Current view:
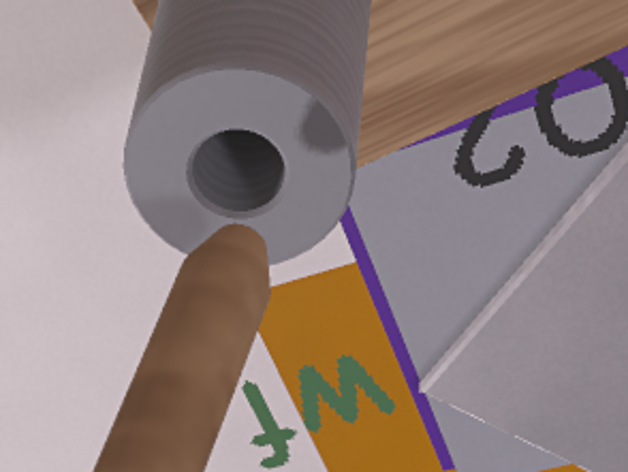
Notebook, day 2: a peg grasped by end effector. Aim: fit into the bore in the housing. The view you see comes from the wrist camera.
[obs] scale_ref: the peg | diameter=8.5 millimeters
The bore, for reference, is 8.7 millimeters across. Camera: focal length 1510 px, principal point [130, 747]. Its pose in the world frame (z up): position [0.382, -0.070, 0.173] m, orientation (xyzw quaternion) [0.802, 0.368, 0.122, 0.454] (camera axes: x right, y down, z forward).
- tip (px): [240, 246]
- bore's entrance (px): [237, 174]
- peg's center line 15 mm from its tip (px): [193, 361]
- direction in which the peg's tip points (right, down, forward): [0.30, -0.82, 0.49]
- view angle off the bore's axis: 35 deg
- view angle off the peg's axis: 42 deg
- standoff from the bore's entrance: 8.0 mm
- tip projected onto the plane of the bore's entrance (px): [248, 193]
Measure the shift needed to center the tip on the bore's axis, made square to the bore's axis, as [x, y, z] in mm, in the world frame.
[-2.1, 0.5, 0.0]
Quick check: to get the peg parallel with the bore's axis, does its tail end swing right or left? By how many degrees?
9 deg right
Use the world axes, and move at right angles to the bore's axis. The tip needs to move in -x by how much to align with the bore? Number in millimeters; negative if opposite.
2.1
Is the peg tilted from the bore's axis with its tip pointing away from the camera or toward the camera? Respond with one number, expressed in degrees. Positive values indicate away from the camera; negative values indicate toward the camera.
-4
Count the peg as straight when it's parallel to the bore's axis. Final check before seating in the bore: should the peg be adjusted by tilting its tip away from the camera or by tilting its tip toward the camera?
It should be adjusted by tilting its tip 4° away from the camera.
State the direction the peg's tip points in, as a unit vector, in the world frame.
[0.08, 0.16, -0.98]
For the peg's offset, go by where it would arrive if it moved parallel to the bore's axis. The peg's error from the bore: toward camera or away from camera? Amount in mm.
Away from camera, 1.8 mm.
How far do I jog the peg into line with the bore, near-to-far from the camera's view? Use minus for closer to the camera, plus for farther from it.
-1.8 mm
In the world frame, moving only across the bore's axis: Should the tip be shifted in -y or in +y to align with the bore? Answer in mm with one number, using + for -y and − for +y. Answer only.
-0.5
